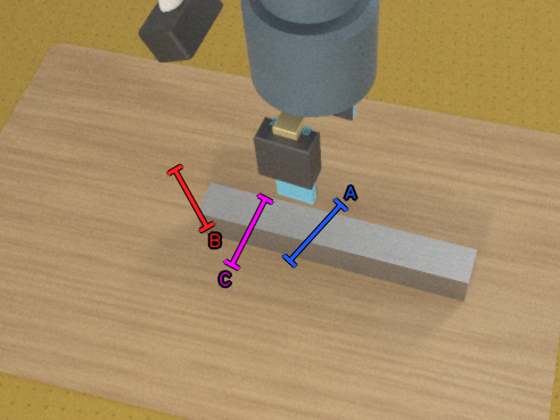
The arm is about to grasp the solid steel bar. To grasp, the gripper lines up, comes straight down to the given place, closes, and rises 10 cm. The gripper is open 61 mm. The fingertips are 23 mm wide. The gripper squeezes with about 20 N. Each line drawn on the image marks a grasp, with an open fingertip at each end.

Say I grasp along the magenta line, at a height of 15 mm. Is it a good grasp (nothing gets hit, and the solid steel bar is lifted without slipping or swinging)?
No
